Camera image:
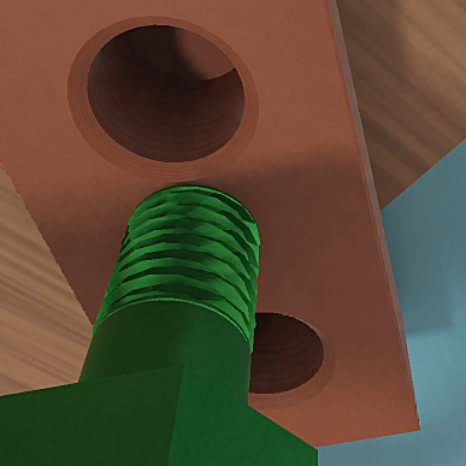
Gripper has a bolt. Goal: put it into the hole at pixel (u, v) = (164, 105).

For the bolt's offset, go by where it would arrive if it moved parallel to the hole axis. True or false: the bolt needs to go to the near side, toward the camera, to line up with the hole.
True

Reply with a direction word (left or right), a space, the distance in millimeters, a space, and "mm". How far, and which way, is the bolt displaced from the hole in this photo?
right 8.3 mm

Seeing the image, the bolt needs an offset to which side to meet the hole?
The left
